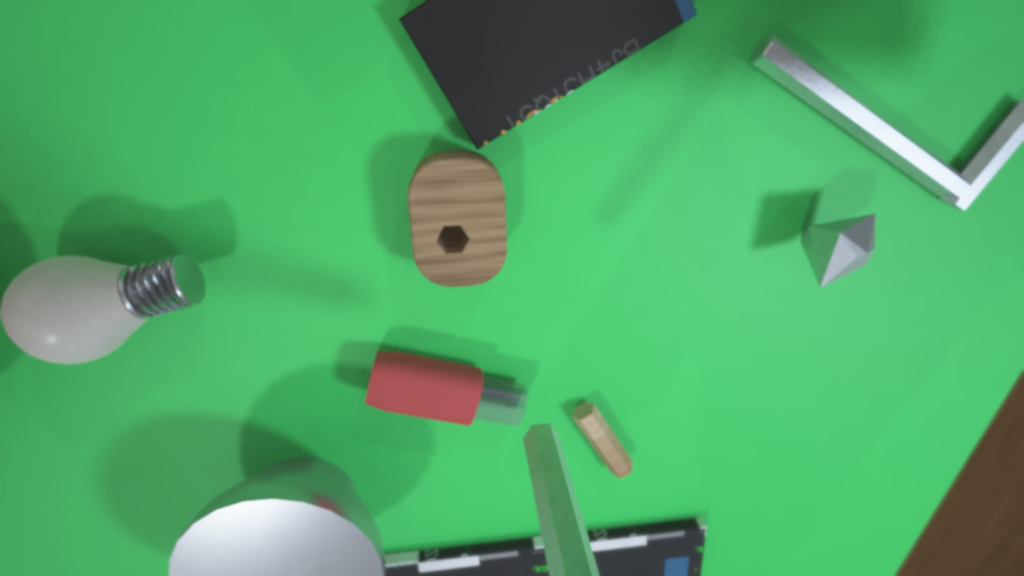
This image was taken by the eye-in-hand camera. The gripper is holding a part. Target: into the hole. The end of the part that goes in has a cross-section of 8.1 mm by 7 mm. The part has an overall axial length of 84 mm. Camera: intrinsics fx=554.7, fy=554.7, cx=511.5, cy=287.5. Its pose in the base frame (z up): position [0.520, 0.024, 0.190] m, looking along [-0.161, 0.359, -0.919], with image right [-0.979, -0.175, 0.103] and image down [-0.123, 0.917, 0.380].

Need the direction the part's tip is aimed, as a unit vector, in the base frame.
[0.00, 0.00, -1.00]
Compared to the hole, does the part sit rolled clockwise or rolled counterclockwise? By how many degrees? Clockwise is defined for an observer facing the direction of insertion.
0°
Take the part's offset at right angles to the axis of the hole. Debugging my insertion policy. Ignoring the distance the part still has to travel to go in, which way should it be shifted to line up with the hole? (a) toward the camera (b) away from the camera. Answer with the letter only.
a
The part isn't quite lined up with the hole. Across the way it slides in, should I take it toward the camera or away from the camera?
toward
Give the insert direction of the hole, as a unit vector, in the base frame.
[0.00, 0.00, -1.00]
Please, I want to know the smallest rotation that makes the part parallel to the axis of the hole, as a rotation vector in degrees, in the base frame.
[0, 0, 0]
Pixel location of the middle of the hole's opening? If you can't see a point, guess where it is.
(452, 239)
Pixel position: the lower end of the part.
(540, 435)
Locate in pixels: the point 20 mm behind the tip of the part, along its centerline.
(556, 500)
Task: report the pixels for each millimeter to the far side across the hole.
3.7
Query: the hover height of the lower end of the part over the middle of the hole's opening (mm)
38.5
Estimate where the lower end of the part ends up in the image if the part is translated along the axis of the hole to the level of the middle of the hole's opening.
(520, 352)
